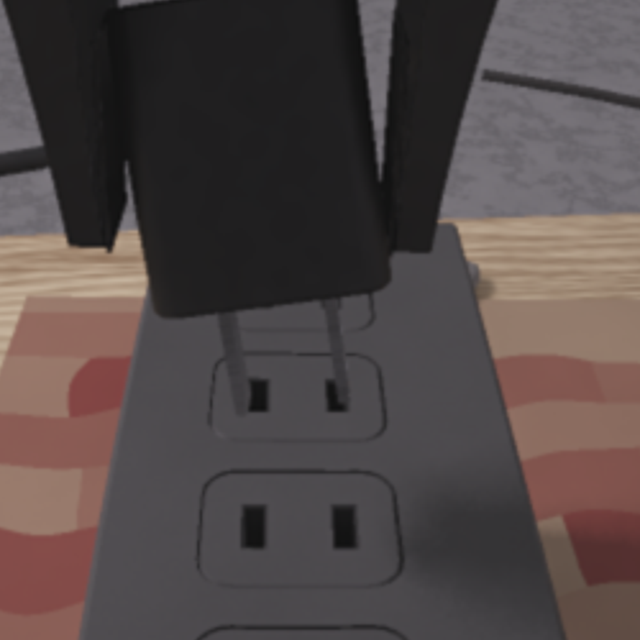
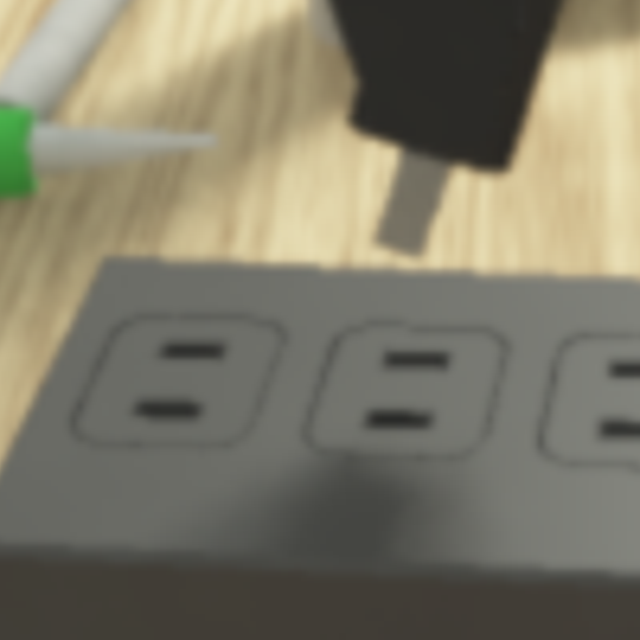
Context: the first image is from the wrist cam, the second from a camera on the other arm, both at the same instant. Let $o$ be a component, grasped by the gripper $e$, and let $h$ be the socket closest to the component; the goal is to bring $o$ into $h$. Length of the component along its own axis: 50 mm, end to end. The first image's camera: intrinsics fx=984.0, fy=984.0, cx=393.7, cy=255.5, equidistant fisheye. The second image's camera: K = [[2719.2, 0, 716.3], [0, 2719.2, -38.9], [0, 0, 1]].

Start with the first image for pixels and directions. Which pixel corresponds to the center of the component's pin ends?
(293, 400)
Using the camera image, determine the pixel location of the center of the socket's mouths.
(299, 526)
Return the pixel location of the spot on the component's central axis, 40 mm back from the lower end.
(244, 80)
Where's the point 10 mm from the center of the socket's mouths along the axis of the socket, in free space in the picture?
(300, 475)
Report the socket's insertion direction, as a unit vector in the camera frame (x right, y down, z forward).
[-0.07, 0.85, 0.52]
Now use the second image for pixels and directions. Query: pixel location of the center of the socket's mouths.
(407, 389)
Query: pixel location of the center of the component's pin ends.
(405, 230)
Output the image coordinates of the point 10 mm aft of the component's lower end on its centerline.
(427, 157)
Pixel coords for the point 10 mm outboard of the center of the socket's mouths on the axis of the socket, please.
(404, 322)
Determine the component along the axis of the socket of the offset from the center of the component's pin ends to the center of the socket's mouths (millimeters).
23 mm
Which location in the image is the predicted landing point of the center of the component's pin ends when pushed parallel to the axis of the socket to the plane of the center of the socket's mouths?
(413, 385)
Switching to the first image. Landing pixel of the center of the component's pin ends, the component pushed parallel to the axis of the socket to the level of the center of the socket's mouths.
(293, 523)
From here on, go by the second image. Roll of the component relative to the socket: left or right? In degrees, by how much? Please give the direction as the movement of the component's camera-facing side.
0°
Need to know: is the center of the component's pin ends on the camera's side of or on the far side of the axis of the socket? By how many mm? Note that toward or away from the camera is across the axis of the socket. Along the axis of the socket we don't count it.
Far side, 1 mm
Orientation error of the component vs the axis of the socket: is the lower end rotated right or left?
Left
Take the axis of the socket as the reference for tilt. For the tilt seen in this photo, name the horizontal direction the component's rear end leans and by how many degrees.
Right, 18°
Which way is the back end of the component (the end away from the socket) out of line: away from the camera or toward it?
Away from the camera
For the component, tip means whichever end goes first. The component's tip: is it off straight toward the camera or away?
Toward, by 6°.
